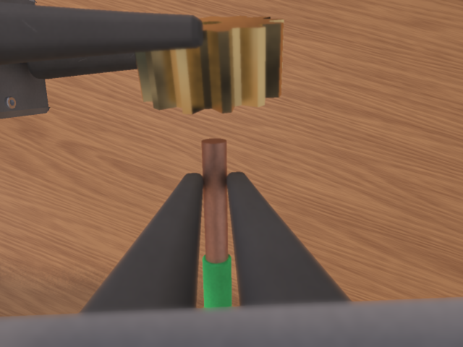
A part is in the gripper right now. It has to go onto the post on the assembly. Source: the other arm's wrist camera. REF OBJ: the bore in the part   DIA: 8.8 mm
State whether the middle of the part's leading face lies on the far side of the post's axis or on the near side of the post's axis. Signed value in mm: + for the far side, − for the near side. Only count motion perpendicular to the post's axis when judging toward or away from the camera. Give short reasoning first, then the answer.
Leading end at (212, 91), post at (214, 140)
Gap along the axis ≈ 16.0 mm
Pushed straight on, it lands at (213, 137)
Its miss has a component of 3.3 px to the far side
Scale that way ≈ 0.62 px/mm
Offset = 3.3 / 0.62 = 5.3 mm
Final answer: 5.3
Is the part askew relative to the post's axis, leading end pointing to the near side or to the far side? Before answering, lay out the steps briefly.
If it were straight, the part would be seen about 85° from end-on
It's seen about 75° from end-on
Its rear end leans 85 - 75 = 10° to the near side, so its leading end points to the far side
Final answer: far side
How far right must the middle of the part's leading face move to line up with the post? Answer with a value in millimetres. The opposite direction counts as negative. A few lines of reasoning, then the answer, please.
Leading end at (212, 91), post at (214, 140)
Gap along the axis ≈ 16.0 mm
Pushed straight on, it lands at (213, 137)
Its miss has a component of 0.1 px left
Scale that way ≈ 2.89 px/mm
Offset = 0.1 / 2.89 = 0.0 mm
Final answer: 0.0
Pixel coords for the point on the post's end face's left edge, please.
(201, 141)
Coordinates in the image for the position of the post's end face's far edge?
(213, 138)
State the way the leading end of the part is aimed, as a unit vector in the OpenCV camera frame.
[0.04, 0.87, 0.48]
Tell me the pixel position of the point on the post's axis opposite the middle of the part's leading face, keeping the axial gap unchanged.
(212, 92)
